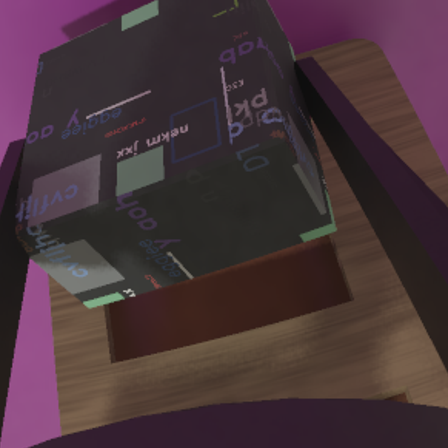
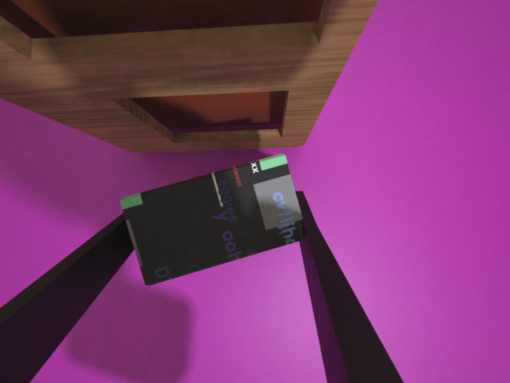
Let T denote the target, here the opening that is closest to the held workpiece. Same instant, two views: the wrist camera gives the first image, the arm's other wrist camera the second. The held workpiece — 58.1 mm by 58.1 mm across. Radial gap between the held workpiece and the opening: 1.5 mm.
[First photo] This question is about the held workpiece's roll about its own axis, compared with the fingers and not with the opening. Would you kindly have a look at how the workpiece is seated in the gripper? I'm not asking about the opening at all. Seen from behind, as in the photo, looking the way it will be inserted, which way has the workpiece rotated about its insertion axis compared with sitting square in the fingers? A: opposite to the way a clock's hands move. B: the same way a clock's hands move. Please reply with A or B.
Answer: B

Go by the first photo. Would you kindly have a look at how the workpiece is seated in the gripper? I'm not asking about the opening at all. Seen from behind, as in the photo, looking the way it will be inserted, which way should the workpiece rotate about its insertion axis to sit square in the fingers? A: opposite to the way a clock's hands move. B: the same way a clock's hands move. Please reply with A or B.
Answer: A

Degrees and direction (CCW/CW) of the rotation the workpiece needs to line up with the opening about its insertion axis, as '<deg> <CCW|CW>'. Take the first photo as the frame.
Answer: 6 CCW

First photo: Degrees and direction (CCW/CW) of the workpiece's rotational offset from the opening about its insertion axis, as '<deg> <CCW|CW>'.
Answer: 6 CW

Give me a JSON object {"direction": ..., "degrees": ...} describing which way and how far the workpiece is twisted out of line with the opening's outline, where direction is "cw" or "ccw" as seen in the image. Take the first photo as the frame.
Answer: {"direction": "cw", "degrees": 6}

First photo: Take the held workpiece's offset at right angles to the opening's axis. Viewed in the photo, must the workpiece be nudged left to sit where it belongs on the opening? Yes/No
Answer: Yes

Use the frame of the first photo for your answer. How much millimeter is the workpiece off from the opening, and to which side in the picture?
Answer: 3 mm to the right

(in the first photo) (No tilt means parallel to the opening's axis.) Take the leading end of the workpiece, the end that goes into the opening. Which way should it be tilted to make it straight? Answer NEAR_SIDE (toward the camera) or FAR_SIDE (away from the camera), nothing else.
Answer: FAR_SIDE

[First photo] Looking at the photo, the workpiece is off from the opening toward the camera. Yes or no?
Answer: No

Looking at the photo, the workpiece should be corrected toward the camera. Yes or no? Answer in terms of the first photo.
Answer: Yes

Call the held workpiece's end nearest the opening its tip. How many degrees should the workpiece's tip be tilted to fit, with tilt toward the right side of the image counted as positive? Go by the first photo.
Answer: -14°
